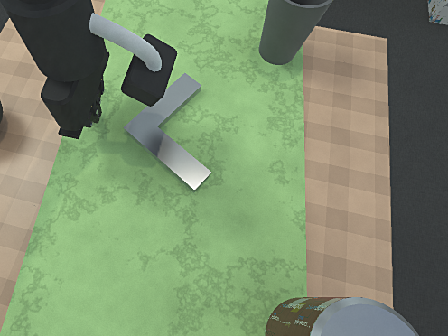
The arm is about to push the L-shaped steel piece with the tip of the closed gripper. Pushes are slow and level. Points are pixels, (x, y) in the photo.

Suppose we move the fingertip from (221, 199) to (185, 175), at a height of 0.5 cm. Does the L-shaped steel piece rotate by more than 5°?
Yes
